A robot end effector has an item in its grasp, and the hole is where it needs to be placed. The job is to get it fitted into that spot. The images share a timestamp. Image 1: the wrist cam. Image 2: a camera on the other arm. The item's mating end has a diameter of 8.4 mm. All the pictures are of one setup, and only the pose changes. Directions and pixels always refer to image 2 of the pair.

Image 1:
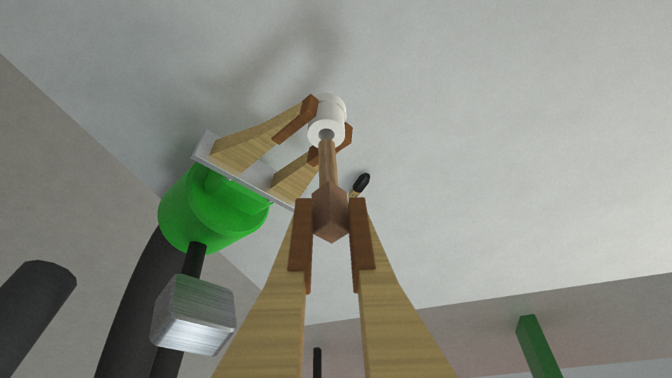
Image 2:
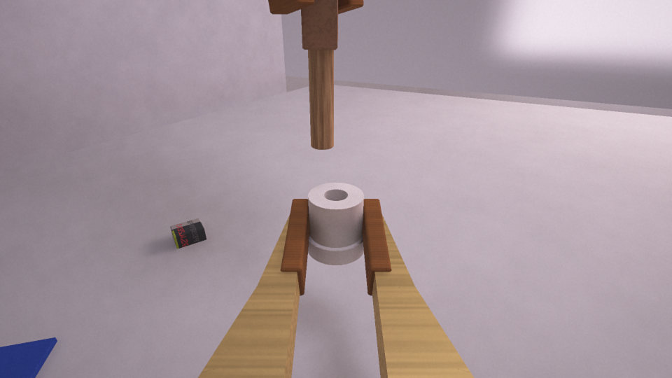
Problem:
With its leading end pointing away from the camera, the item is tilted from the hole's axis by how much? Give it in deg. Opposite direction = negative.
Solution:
-2
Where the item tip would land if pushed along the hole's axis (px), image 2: (323, 188)

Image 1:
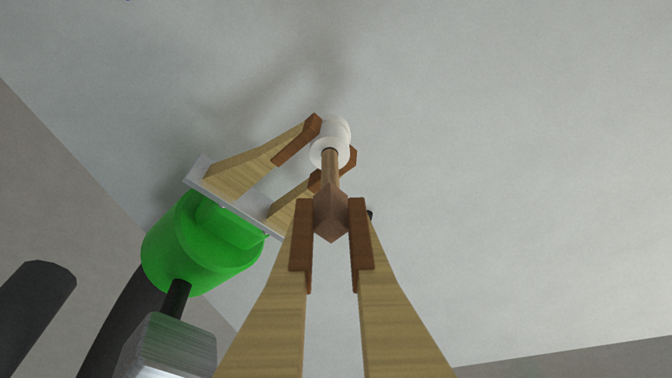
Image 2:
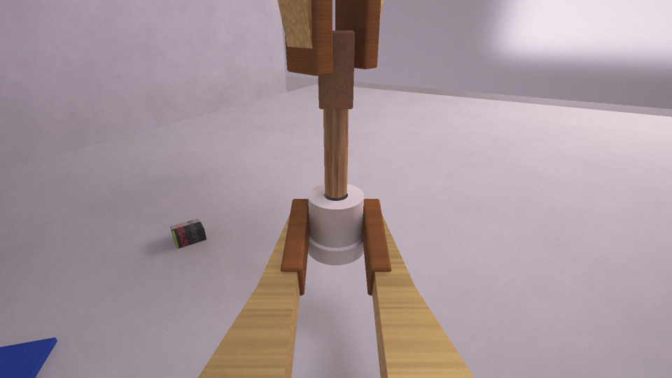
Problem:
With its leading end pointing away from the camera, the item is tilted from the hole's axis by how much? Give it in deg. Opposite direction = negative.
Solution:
0
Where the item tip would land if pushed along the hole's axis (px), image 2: (336, 194)
